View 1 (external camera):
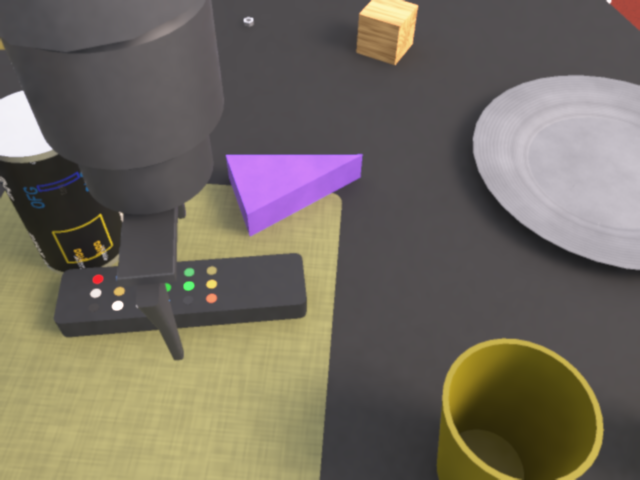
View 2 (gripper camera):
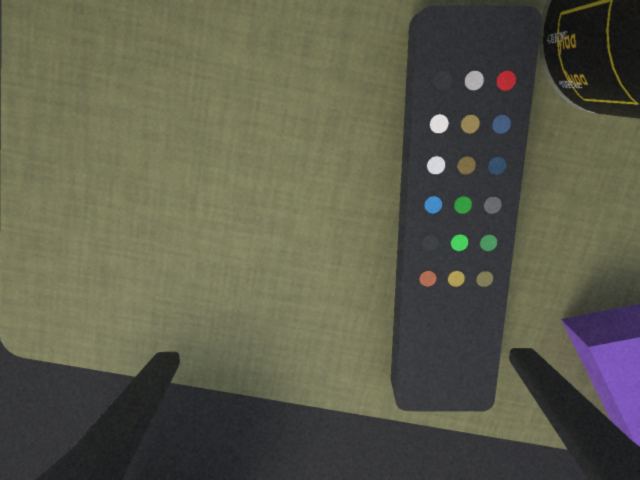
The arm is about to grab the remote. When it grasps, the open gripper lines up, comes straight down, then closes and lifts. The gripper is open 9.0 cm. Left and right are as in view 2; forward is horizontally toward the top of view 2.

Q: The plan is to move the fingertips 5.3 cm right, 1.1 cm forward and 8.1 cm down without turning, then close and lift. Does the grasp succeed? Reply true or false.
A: true

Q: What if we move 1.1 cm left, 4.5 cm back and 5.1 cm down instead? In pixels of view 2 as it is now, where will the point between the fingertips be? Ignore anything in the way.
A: (310, 389)

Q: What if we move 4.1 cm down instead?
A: (339, 296)

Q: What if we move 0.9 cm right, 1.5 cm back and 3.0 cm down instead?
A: (366, 349)

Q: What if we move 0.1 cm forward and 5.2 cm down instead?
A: (337, 281)
